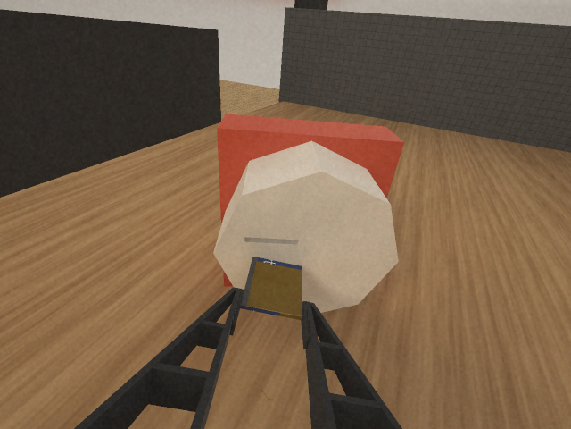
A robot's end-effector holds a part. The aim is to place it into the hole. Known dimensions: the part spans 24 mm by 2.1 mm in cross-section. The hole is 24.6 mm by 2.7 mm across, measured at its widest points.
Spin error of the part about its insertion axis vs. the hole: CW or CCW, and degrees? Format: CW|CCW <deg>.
CW 7
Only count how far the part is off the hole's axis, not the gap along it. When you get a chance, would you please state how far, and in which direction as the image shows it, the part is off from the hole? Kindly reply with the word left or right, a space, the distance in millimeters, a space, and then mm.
right 2.5 mm
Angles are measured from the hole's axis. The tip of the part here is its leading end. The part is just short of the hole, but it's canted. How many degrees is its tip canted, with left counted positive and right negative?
-4°
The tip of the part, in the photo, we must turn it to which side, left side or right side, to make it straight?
left
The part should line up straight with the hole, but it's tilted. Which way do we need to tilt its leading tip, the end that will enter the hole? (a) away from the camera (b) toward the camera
b
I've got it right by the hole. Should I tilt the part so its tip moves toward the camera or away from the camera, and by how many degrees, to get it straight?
Tip toward the camera, 6°
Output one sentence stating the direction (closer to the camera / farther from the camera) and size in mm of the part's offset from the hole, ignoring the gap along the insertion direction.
The part is 12.2 mm farther from the camera.
